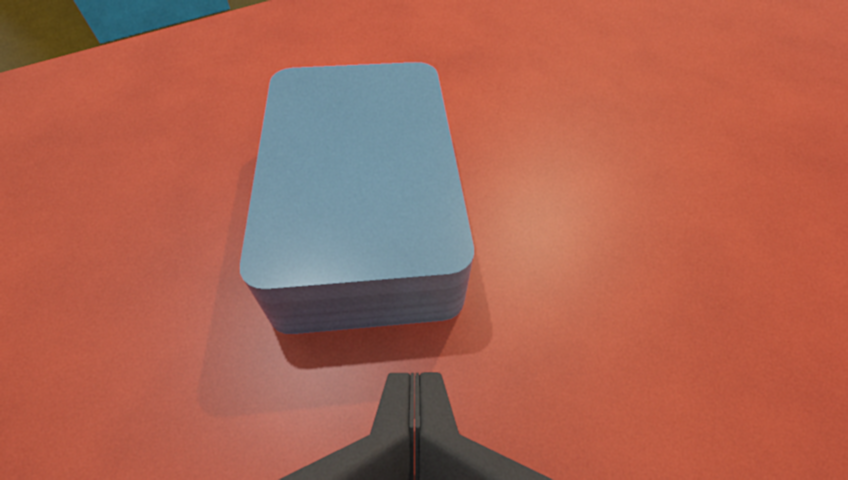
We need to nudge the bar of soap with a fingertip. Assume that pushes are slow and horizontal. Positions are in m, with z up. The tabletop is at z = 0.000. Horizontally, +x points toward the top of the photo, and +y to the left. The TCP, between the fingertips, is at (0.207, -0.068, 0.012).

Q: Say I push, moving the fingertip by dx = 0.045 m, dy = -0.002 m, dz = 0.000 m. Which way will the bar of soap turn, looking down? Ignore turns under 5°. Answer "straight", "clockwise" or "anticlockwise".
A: anticlockwise

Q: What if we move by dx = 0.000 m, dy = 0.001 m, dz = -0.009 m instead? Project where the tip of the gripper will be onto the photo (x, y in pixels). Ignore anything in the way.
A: (411, 427)

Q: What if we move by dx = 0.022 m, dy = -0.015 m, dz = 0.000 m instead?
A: (470, 331)
